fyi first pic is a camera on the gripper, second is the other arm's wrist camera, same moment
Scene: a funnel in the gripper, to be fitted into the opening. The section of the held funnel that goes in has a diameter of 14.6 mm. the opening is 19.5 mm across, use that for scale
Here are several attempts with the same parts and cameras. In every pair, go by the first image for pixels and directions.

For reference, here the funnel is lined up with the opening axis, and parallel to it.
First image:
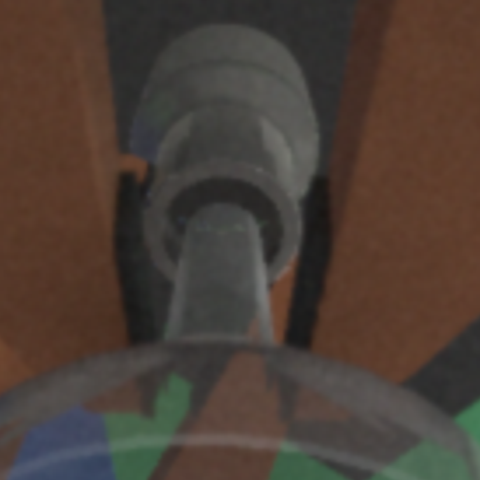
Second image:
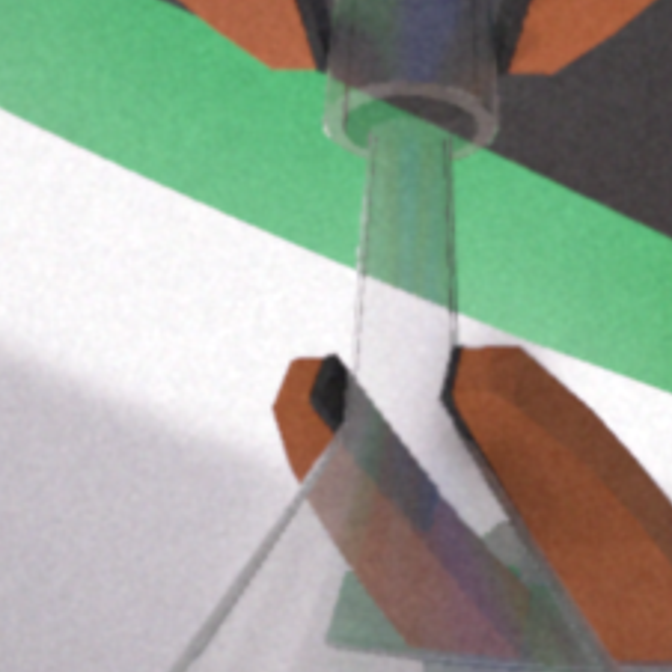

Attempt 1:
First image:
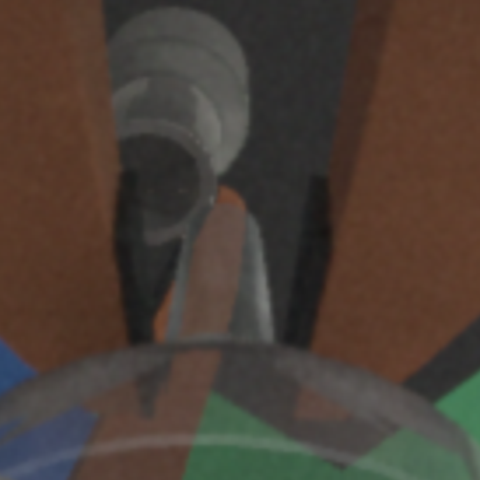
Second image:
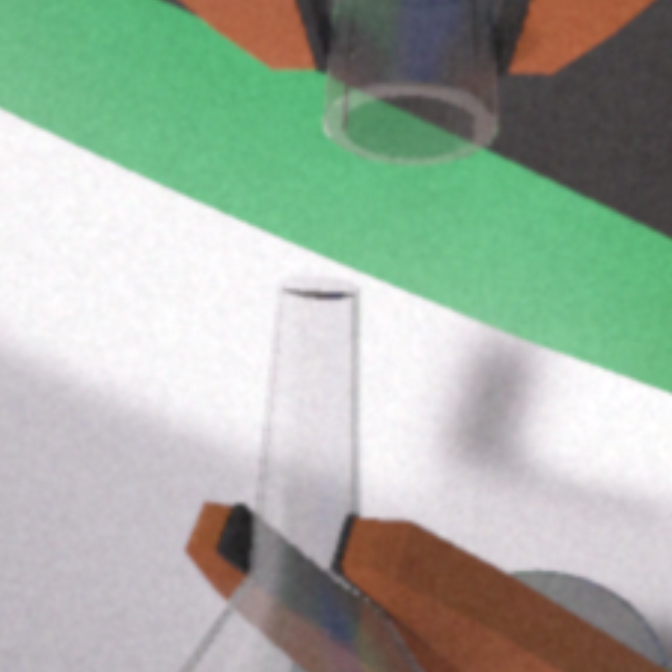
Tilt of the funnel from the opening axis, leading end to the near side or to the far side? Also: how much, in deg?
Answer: 0°
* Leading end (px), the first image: [222, 236]
